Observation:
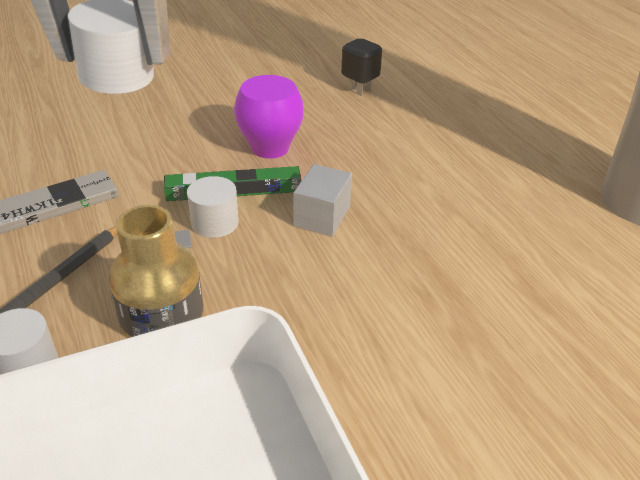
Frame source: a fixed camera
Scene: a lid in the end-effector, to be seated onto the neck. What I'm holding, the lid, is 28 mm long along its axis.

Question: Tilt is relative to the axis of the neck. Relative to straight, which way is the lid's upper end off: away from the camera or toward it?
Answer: Its upper end is off toward the camera.
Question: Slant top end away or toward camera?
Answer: away
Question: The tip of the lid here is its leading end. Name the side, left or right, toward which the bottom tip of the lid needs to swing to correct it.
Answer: right
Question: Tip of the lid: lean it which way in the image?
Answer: Right
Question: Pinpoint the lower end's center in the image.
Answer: [116, 74]
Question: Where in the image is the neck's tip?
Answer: [144, 221]
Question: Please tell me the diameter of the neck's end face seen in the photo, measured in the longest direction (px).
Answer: 55
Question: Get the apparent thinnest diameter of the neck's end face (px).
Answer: 33
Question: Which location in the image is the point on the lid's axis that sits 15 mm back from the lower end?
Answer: [112, 44]
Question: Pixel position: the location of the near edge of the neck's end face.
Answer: [147, 237]
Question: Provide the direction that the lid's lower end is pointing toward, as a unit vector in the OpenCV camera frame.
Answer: [-0.11, 0.73, 0.68]
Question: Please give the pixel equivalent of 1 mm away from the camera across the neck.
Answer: 1.2
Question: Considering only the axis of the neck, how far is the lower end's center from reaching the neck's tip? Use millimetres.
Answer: 85.8 mm
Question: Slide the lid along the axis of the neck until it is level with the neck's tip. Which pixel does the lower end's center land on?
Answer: [144, 221]
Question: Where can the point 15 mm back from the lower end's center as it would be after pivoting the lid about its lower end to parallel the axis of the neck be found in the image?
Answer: [110, 43]
